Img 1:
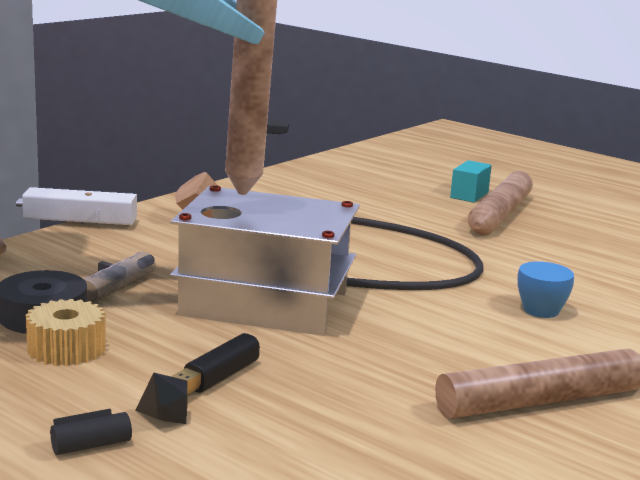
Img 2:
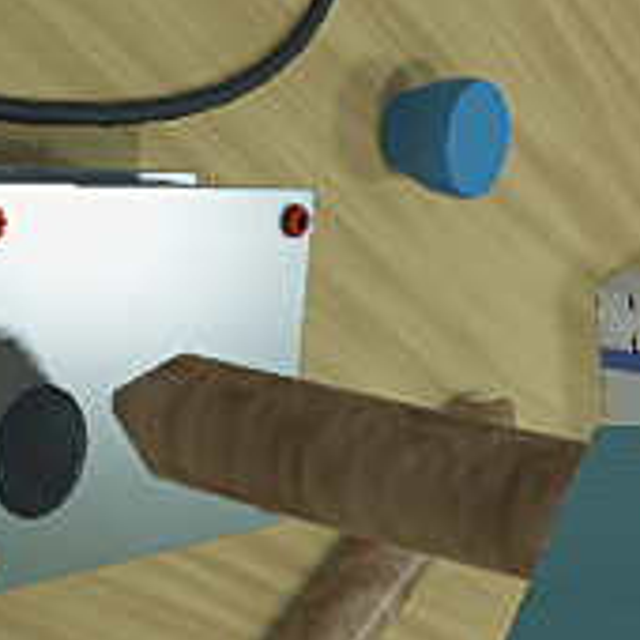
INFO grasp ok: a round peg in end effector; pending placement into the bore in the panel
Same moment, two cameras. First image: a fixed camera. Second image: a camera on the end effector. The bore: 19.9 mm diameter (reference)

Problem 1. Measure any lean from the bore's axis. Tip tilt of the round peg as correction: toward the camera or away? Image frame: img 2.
As correction, the tip should be tilted 2.8° away from the camera.
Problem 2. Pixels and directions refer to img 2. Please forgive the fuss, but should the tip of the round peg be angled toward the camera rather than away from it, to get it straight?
No
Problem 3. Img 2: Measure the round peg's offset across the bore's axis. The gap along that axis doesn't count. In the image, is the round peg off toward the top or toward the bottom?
Top
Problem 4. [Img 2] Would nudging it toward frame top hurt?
Yes
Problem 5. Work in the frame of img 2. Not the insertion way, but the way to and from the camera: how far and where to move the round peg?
5 mm closer to the camera
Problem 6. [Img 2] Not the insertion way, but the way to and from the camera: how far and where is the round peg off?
5 mm too far from the camera
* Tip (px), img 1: (242, 193)
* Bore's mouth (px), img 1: (221, 212)
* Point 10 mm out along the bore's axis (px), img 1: (221, 192)
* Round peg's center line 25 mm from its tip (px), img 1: (246, 143)
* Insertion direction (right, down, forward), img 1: [-0.06, 0.94, 0.34]
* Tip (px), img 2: (120, 401)
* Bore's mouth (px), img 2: (39, 452)
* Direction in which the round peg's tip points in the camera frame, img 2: [-0.91, -0.13, 0.39]
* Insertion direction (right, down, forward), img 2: [-0.90, -0.11, 0.43]
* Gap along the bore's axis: 8 mm
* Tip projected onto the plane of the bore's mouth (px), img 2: (81, 390)
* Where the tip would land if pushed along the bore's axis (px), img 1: (242, 209)
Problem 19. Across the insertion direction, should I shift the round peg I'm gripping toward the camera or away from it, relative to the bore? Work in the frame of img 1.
I should shift it toward the camera.
